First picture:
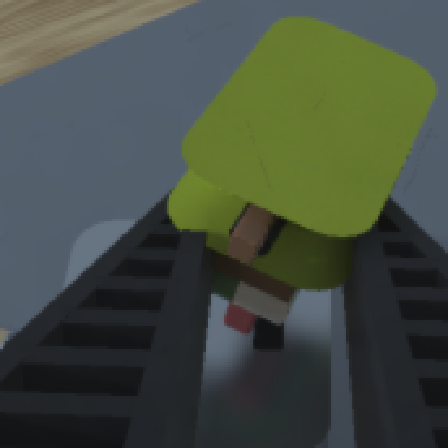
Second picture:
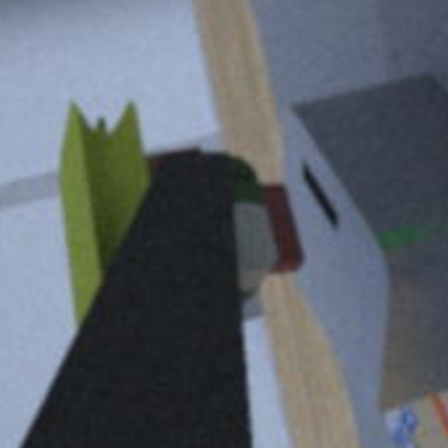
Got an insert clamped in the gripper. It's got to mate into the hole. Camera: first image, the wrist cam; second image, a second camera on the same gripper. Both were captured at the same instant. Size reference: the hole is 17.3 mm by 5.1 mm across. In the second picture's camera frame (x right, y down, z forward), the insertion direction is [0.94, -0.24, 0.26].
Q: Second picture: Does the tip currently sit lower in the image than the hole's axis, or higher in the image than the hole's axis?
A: Lower

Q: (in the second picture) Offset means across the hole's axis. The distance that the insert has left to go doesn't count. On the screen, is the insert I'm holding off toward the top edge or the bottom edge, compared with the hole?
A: bottom

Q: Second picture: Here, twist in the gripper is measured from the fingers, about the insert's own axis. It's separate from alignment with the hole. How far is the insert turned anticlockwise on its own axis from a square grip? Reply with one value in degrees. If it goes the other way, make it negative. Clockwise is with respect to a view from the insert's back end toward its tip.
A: -19.8

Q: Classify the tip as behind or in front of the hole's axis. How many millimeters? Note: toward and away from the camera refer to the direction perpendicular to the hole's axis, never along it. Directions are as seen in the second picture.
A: 0.5 mm in front

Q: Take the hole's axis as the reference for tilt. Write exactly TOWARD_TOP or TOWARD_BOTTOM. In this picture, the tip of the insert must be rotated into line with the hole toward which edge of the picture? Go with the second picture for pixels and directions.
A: TOWARD_TOP

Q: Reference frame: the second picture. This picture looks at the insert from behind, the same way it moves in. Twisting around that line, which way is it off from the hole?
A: Clockwise.

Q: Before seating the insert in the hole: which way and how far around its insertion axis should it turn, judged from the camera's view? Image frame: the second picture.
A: counterclockwise 19.1°

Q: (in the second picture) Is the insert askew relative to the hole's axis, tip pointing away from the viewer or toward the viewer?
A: Away

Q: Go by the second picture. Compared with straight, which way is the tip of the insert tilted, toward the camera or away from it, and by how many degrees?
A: Away from the camera, 8.0°
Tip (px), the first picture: (253,298)
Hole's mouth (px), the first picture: (269,309)
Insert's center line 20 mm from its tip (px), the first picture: (284,211)
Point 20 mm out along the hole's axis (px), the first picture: (271,228)
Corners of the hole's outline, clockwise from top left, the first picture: (257,271), (286,272), (283,350), (252,349)
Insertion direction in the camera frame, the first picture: [0.00, 0.67, 0.74]
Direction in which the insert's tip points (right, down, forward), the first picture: [-0.24, 0.68, 0.70]
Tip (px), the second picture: (291,226)
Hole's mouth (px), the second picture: (319,195)
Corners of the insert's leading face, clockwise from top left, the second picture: (285,183), (305,259), (297,271), (277,196)
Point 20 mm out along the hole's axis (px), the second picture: (218,222)
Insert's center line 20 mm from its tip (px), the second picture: (186,232)
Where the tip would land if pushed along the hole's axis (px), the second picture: (326,217)
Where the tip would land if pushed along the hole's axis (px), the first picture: (253,324)

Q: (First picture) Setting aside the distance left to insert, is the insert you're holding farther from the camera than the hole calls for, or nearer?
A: Nearer

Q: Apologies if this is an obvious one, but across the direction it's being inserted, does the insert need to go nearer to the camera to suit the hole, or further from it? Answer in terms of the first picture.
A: further
